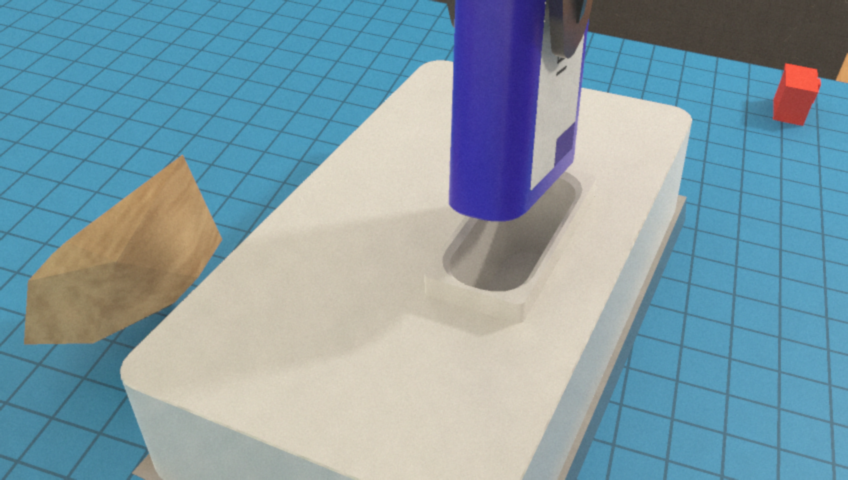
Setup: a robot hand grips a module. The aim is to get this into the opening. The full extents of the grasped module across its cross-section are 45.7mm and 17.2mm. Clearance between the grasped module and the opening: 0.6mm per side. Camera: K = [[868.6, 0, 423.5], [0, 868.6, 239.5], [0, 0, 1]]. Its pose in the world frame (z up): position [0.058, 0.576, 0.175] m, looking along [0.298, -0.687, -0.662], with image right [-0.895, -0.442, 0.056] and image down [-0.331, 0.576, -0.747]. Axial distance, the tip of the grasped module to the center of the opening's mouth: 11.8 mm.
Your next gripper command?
Swing the module's rear end 12 degrees toward the camera, pivoting on its tip. Move the module 0.6 mm right. Then slide it straight in.

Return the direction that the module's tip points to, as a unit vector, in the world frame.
[-0.14, 0.21, -0.97]

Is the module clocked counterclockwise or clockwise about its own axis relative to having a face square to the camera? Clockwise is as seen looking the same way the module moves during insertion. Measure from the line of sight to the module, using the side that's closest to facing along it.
Clockwise

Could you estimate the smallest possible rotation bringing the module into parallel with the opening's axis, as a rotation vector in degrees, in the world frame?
[-12, -3, 1]

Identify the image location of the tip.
[514, 181]

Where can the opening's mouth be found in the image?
[515, 222]

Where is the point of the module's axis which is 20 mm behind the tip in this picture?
[520, 96]

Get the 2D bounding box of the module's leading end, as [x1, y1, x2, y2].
[452, 149, 570, 221]

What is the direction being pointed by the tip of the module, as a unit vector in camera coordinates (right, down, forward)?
[-0.02, 0.89, 0.45]

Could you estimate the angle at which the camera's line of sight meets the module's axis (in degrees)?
67

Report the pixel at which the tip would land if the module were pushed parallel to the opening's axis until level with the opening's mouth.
[513, 222]

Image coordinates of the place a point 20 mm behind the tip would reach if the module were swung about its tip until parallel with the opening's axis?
[517, 105]
